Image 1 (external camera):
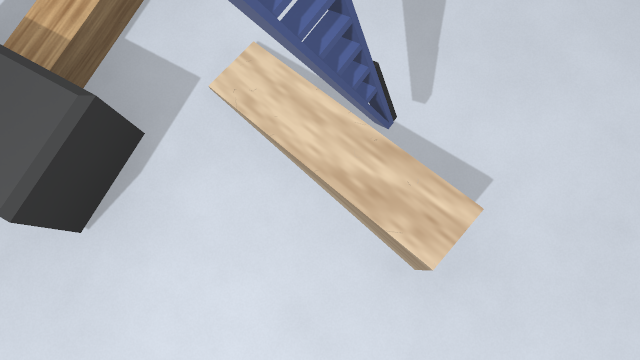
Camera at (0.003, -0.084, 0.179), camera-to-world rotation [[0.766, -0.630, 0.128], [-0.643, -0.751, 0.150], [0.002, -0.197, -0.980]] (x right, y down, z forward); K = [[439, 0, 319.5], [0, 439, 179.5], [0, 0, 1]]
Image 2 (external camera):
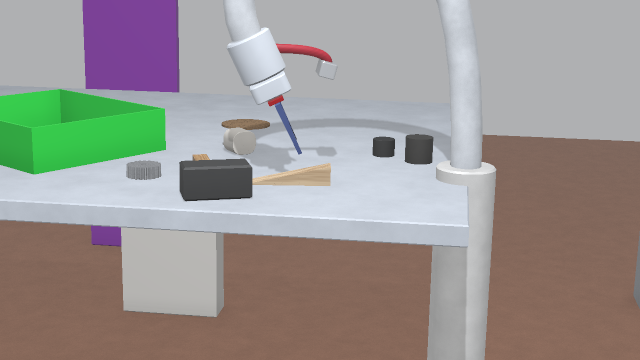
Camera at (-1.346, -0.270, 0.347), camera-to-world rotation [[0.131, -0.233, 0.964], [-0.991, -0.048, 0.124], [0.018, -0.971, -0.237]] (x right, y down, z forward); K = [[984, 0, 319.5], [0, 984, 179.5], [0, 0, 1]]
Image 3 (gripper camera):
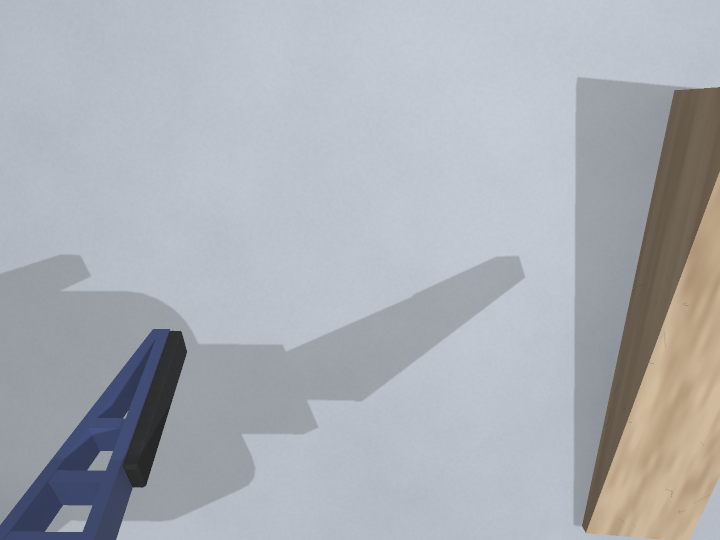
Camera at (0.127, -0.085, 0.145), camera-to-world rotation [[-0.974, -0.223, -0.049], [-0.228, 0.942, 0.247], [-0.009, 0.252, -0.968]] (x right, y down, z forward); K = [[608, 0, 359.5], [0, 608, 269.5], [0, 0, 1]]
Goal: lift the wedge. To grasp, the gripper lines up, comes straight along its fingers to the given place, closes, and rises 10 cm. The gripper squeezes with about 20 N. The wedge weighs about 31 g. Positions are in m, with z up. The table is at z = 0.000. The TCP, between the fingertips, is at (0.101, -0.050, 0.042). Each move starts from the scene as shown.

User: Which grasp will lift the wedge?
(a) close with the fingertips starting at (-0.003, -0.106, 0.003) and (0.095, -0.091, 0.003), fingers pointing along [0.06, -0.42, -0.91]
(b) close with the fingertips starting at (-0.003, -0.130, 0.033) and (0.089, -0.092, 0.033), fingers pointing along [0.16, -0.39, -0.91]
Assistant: (a)

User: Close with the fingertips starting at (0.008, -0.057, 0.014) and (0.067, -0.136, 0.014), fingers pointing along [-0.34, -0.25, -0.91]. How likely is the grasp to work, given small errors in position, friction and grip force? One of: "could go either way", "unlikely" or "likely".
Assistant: unlikely

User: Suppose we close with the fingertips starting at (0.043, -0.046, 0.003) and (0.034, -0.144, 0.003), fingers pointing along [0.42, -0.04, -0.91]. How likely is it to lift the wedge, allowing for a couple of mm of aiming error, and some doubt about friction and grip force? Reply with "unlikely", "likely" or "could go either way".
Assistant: unlikely

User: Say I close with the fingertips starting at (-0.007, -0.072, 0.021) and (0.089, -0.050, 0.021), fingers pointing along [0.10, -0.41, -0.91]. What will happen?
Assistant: The fingers miss it, and close on air.

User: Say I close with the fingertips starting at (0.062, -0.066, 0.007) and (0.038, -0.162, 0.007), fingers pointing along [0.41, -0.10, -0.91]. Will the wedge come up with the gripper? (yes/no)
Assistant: no

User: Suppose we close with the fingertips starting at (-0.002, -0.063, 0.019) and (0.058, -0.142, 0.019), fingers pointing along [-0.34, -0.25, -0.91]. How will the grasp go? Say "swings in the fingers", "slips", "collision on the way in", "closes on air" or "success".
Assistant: slips

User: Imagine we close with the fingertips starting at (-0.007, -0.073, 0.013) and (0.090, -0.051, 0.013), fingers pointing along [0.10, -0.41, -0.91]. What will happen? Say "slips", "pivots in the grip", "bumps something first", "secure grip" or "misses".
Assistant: secure grip

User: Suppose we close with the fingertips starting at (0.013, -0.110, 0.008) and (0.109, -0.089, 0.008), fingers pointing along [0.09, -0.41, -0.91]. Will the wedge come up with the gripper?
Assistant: Yes.

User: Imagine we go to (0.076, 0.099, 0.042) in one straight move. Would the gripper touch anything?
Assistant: No.

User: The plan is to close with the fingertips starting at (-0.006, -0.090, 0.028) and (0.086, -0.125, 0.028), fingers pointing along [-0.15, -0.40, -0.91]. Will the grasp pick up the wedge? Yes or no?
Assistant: No

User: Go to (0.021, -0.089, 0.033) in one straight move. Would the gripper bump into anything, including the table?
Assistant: No

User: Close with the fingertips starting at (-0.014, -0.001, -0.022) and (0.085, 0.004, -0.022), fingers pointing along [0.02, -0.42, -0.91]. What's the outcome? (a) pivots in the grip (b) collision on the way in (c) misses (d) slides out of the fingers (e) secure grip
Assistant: b
